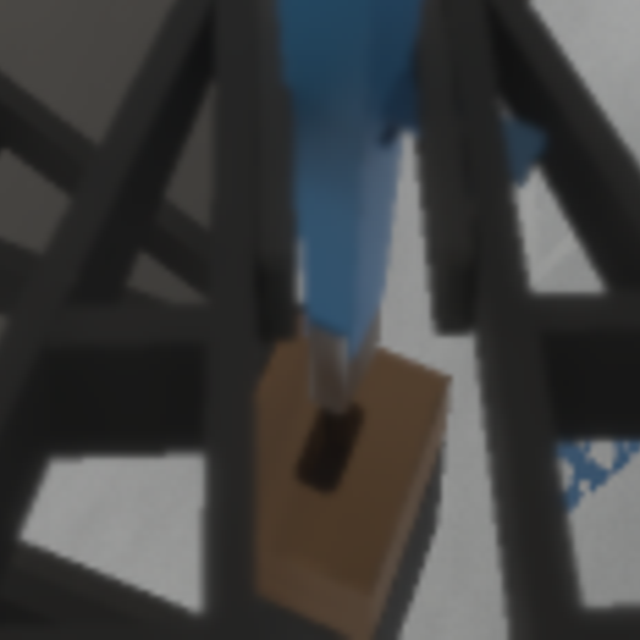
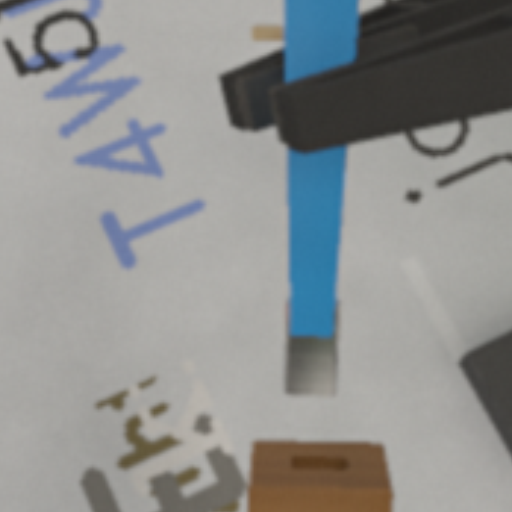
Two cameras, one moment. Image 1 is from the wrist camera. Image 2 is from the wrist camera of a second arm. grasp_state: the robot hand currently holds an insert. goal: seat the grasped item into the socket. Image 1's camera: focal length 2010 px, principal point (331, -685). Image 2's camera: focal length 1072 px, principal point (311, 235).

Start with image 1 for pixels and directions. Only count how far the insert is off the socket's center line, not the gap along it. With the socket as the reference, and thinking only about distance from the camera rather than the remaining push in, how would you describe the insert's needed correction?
Closer to the camera
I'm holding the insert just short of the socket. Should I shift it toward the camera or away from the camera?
I should shift it toward the camera.
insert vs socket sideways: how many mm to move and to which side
0.8 mm, left
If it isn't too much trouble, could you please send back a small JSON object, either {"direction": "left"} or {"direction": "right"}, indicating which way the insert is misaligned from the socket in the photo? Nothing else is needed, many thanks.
{"direction": "right"}
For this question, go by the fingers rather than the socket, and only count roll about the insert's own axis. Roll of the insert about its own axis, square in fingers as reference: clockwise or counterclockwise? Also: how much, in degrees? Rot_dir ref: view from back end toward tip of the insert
29 degrees clockwise
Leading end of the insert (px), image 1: (344, 370)
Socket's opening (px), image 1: (330, 443)
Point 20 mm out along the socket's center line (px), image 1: (333, 279)
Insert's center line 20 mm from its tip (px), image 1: (349, 193)
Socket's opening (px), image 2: (319, 463)
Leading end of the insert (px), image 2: (310, 391)
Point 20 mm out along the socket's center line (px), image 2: (325, 273)
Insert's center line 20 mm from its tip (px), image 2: (316, 196)
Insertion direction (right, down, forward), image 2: [-0.03, 0.97, 0.24]
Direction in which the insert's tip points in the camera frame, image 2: [-0.03, 0.97, 0.24]
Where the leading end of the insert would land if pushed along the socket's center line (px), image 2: (308, 461)
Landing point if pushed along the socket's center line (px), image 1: (343, 428)
